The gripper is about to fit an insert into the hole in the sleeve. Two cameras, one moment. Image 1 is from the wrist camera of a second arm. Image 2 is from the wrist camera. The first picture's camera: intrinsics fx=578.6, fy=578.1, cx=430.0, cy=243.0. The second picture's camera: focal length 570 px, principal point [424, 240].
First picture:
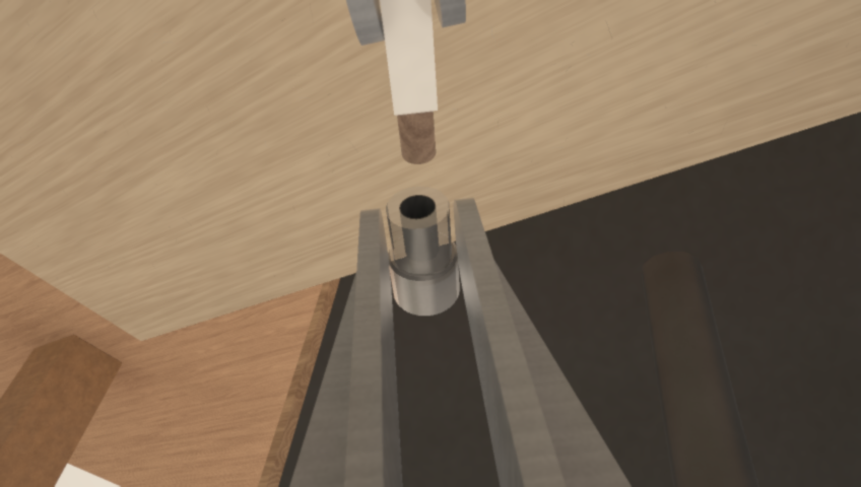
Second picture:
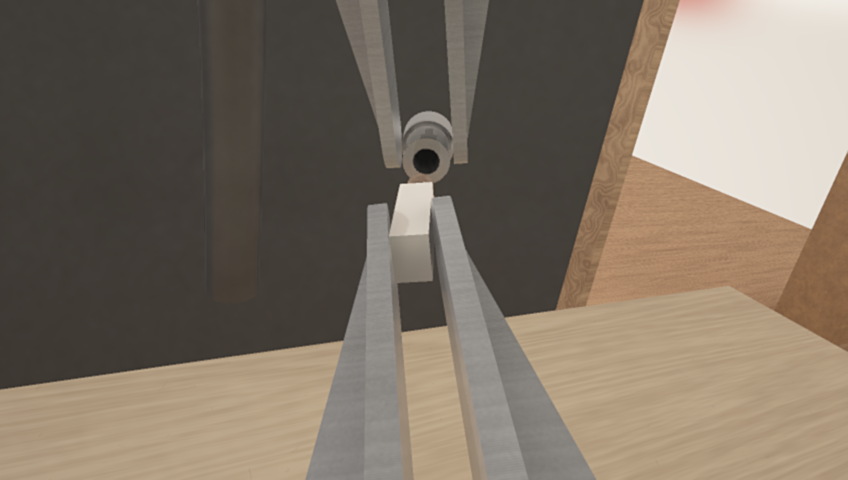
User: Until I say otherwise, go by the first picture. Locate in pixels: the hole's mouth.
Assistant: [417, 206]
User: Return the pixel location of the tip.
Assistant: [418, 154]
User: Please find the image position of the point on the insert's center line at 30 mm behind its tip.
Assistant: [406, 27]
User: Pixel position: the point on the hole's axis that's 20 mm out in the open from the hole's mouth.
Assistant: [409, 137]
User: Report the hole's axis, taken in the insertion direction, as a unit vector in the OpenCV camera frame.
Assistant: [0.07, 0.70, 0.71]
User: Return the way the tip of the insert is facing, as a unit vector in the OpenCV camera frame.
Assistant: [0.06, 0.70, 0.72]
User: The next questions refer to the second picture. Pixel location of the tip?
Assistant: [420, 185]
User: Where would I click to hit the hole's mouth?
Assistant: [426, 161]
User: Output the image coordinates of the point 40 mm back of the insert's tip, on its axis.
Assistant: [413, 241]
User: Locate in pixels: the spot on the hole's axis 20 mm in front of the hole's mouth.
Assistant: [424, 182]
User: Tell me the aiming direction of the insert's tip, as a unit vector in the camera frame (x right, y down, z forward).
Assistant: [0.04, -0.43, 0.90]
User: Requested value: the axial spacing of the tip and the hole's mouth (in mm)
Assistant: 12.9 mm
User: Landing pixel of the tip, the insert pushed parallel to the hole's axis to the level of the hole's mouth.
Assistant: [421, 171]
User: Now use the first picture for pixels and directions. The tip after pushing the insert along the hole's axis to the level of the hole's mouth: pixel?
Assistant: [423, 197]
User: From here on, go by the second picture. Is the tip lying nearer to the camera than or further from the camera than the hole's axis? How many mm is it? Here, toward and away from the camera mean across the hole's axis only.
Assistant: Further, 3.5 mm
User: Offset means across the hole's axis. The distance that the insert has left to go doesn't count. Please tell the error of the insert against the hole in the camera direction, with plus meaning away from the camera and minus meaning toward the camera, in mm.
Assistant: +3.5 mm
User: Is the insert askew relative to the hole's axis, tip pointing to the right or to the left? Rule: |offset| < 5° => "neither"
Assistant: neither
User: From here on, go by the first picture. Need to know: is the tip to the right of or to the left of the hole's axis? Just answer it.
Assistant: Right
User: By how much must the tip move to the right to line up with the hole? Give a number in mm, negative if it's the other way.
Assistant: -1.6
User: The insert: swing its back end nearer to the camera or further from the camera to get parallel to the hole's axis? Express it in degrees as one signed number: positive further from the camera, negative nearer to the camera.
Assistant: +0.3
